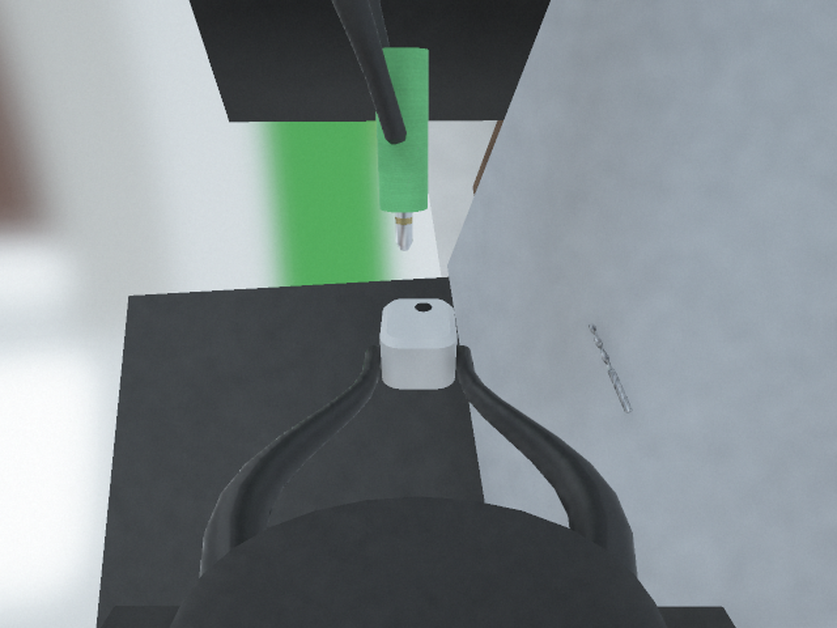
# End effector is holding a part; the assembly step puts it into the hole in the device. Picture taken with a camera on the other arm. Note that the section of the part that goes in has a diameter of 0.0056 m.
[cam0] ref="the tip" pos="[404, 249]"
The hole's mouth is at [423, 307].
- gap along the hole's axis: 22.4 mm
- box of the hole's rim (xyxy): [414, 302, 432, 311]
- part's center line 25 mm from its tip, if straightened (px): [403, 174]
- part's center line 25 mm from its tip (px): [403, 171]
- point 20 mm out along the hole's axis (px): [423, 256]
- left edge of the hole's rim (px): [414, 307]

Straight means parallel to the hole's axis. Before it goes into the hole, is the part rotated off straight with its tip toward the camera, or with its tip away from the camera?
It's rotated with its tip toward the camera.
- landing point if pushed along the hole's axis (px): [405, 307]

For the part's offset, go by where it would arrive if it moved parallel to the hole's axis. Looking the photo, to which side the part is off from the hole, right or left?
Left
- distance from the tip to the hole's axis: 6.4 mm
